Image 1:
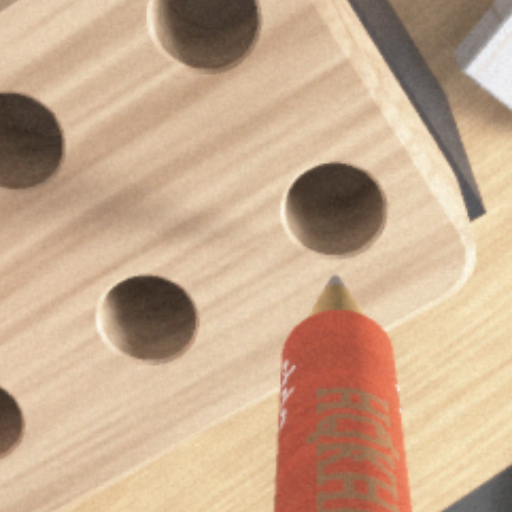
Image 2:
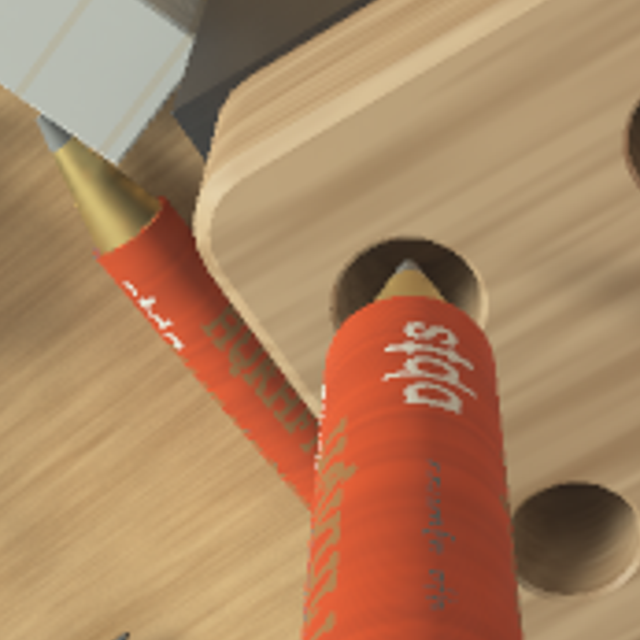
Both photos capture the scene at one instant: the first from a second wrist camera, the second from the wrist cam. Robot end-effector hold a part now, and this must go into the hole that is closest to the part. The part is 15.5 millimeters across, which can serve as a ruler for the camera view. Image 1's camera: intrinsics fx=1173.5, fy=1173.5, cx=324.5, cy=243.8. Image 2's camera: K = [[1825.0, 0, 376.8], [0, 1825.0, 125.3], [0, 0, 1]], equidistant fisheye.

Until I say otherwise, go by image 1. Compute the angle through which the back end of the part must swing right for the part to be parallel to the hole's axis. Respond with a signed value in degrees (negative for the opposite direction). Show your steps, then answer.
Leading end at (335, 279)
50 mm back along its center line: (341, 472)
If it were straight, that would be at (339, 460)
The difference has a component of 2.1 px right
At about 8.54 px/mm, that's 2.1 / 8.54 = 0.2 mm
Its back end leans asin(0.2 / 50) = 0° that way
Answer: 0
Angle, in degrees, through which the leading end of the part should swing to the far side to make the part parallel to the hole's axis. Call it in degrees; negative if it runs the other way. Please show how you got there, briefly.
If it were straight, the part would be seen about 25° from end-on
It's seen about 27° from end-on
Its back end leans 27 - 25 = 2° to the far side, so its leading end points to the near side
Answer: 2
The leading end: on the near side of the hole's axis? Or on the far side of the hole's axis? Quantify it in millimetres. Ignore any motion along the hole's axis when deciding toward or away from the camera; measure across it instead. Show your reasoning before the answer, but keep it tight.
Image 1: leading end at (335, 279), hole at (334, 211)
Image 2: leading end at (409, 267), hole at (409, 307)
Let g be the gap along the axis, d the offset away from image 1's camera, and s the offset to the right in image 1
s ≈ -0.1 mm
In image 1 it looks 10.6 mm out along the axis: 0.37 g + 0.93 d = 10.6
In image 2 it looks -4.1 mm out along the axis: 0.45 g - 0.9 d = -4.1
Solving: g = 7.6 mm, d = 8.4 mm
Answer: Far side, 8.4 mm
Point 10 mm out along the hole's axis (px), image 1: (334, 235)
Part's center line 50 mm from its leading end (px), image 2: (411, 520)
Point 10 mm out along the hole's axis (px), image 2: (410, 350)
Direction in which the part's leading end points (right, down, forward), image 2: [0.01, -0.32, 0.95]
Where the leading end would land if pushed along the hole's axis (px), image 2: (408, 236)
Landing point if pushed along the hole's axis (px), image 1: (334, 259)
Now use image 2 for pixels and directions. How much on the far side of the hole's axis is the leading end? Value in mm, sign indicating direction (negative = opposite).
-8.4
